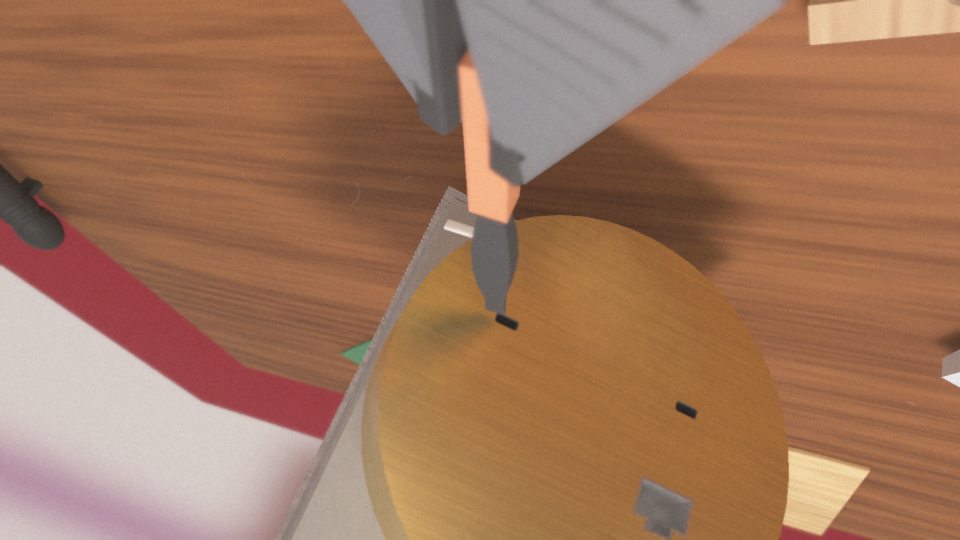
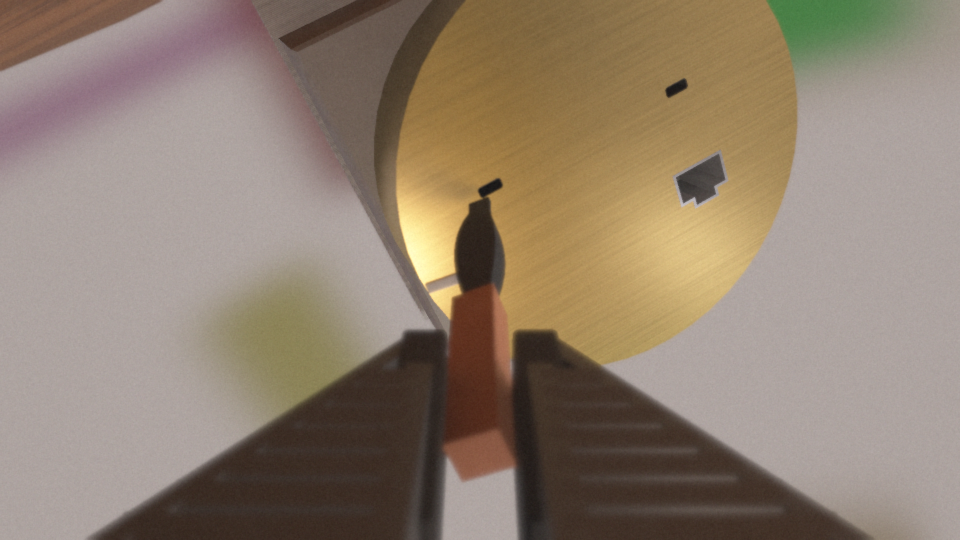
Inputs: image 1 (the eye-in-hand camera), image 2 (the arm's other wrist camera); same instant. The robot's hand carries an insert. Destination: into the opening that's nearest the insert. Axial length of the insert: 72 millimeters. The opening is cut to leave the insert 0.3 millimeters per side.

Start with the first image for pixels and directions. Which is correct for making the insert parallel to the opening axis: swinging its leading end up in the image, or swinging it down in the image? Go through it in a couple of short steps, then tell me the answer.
Leading end at [495, 309]
30 mm back along its center line: [494, 235]
If it were straight, that would be at [547, 257]
The difference has a component of 19.5 px up in the image
At about 5.0 px/mm, that's 19.5 / 5.0 = 3.9 mm
Its rear end leans asin(3.9 / 30) = 7° that way, so its leading end points down in the image
Answer: up

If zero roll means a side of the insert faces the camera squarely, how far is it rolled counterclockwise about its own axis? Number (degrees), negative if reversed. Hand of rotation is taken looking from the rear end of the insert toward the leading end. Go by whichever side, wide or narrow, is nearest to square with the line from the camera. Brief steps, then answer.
Across its leading end, its midline runs from [486, 306] to [505, 313]
Square to the camera, that would run from [485, 309] to [505, 309]
So it's rolled about 21° clockwise
Answer: -21

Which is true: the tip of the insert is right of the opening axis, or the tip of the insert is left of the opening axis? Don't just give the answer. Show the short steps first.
Leading end at [495, 309], opening at [506, 321]
Gap along the axis ≈ 3.7 mm
Pushed straight in, it lands at [490, 314]
Its miss has a component of 16.5 px left
Scale that way ≈ 4.23 px/mm
Offset = 16.5 / 4.23 = 3.9 mm
Answer: left

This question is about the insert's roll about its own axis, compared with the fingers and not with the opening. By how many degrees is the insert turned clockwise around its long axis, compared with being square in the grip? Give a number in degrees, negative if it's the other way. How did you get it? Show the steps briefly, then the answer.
Across its leading end, its midline runs from [486, 306] to [505, 313]
Square in the fingers, that would run from [488, 303] to [503, 315]
So it's rolled about 21° counterclockwise
Answer: -21

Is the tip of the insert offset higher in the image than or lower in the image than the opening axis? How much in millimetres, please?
higher, 1.2 mm

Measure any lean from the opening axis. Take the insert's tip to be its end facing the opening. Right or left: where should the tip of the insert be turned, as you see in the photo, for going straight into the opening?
left

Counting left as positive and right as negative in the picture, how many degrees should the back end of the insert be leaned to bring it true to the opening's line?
-18°

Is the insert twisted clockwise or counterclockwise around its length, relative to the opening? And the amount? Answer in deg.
clockwise, 1 degree
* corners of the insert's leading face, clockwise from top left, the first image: [487, 303], [506, 310], [504, 315], [484, 309]
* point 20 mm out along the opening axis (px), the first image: [539, 291]
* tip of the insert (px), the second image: [479, 202]
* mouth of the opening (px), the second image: [490, 187]
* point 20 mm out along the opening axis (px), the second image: [525, 214]
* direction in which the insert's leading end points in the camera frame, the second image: [0.00, -0.49, 0.87]
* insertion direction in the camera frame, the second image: [-0.32, -0.35, 0.88]
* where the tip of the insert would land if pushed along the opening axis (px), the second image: [474, 198]

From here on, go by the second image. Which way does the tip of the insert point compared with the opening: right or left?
Right

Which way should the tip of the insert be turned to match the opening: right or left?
Left
